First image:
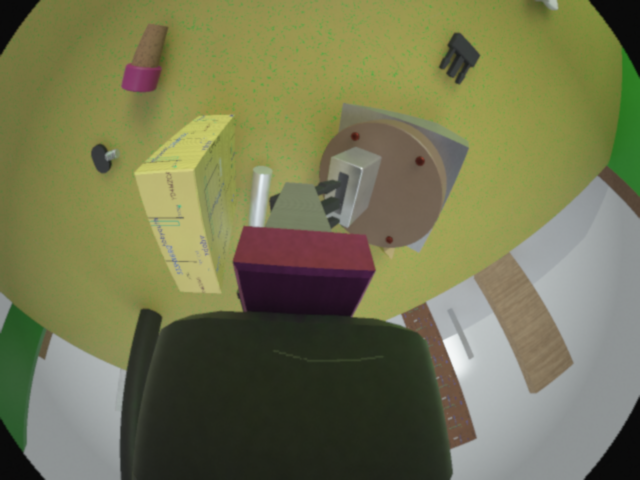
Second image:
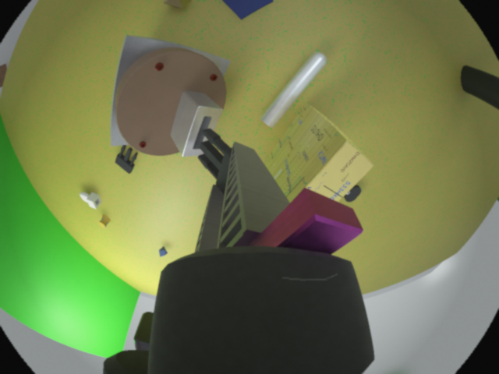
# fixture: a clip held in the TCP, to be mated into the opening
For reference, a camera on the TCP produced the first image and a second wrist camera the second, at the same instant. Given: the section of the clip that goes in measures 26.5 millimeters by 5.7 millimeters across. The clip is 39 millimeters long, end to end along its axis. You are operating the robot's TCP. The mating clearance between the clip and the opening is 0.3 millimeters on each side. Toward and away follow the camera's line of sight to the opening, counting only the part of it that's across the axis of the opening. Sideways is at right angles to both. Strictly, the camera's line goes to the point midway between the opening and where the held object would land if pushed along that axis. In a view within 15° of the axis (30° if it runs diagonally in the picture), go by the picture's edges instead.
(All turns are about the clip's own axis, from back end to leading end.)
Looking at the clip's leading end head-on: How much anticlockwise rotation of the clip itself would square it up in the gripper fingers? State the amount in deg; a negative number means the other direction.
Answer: 12
